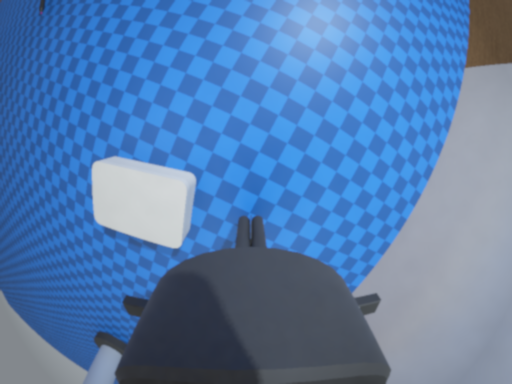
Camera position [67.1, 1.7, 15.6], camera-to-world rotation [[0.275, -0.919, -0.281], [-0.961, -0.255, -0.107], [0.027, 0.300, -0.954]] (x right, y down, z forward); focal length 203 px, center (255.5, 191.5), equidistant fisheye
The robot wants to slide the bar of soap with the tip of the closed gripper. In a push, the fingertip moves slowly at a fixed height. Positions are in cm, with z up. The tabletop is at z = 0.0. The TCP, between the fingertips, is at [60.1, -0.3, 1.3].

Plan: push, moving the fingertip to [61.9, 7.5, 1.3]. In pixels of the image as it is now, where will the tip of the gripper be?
[160, 179]

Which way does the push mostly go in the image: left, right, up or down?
left

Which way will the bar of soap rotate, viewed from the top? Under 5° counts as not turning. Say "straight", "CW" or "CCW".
CCW
